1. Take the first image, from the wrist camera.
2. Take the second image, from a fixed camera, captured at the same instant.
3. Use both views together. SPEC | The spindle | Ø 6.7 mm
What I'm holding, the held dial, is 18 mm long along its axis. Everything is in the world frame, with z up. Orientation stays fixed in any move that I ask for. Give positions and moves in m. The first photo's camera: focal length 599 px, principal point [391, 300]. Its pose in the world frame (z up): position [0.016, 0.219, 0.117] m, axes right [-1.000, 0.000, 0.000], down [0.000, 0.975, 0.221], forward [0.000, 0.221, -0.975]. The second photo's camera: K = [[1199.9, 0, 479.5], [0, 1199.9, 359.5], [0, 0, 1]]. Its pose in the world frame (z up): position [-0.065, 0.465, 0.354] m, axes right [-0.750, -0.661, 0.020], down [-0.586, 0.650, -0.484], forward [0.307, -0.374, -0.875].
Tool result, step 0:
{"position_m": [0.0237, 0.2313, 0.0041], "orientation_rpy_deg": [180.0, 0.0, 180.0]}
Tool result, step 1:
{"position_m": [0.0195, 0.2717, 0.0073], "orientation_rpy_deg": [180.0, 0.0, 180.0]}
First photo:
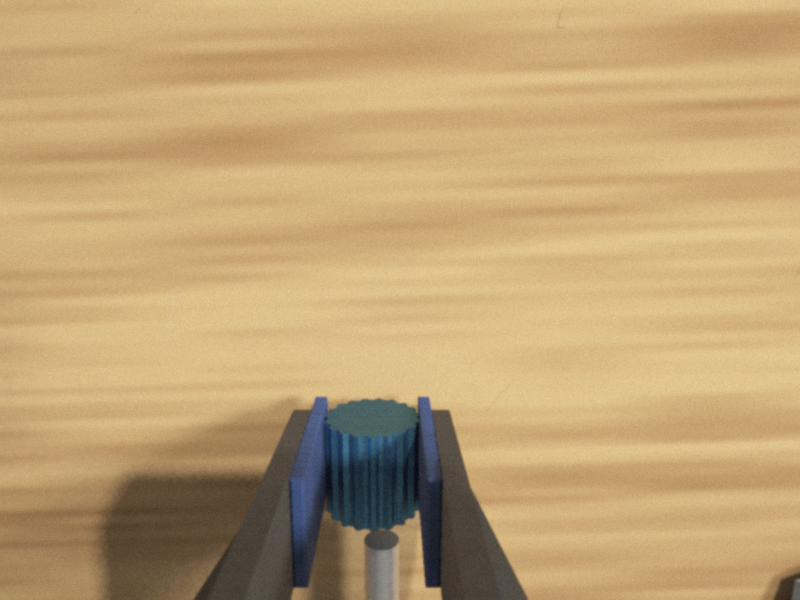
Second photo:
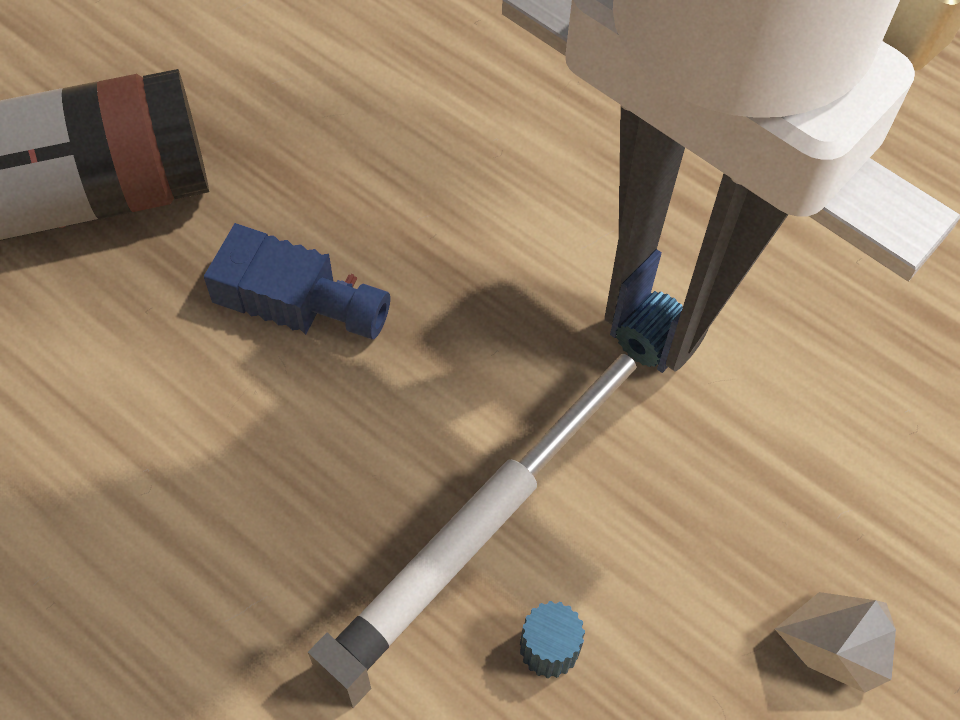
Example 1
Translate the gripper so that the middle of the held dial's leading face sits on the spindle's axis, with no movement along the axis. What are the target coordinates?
[0.0179, 0.2717, 0.0083]
